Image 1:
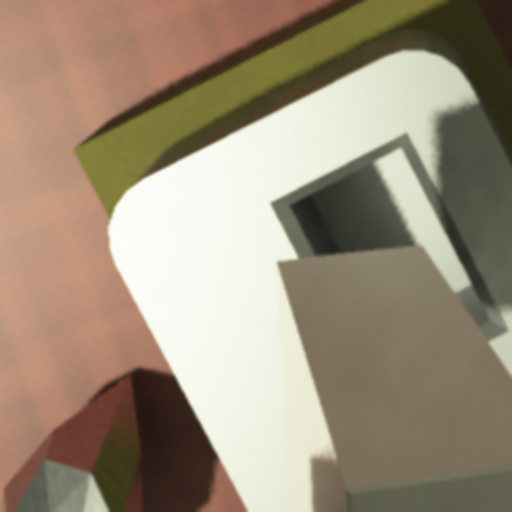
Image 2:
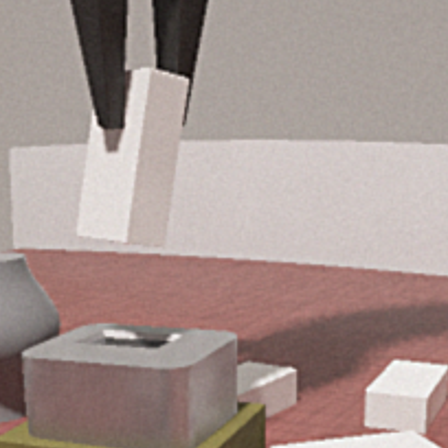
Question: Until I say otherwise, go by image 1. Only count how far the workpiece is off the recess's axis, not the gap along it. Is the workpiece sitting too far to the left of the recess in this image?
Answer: Yes
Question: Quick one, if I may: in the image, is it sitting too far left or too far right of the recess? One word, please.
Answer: left
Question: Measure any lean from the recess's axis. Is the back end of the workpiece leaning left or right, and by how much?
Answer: Right, 10°
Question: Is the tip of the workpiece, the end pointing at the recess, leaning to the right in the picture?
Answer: No
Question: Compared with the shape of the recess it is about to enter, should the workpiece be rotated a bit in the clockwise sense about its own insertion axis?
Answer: No
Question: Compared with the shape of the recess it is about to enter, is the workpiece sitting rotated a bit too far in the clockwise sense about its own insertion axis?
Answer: Yes
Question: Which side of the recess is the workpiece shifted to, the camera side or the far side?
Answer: The far side, 2.0 mm.
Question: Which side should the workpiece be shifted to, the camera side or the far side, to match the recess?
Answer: The camera side, 2.0 mm.
